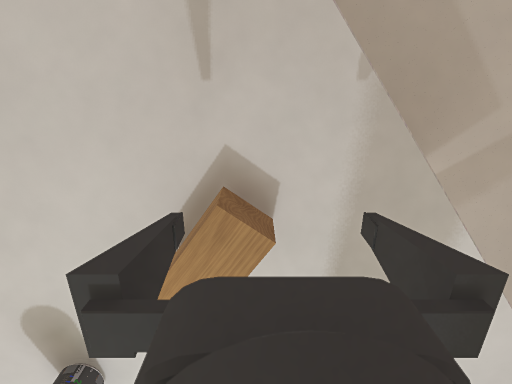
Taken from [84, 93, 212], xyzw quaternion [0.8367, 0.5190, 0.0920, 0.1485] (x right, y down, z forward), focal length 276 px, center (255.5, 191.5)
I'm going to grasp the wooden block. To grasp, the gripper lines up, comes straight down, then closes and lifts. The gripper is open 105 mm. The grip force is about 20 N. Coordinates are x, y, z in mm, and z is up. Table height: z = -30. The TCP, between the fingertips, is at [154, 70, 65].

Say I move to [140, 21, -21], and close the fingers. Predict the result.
It slips out as the fingers close.

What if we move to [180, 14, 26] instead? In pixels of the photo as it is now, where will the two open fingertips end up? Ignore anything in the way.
[152, 255] and [286, 255]

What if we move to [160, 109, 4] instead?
[250, 174] and [384, 174]

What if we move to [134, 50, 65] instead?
[137, 208] and [319, 208]

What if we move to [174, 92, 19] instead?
[238, 204] and [376, 204]
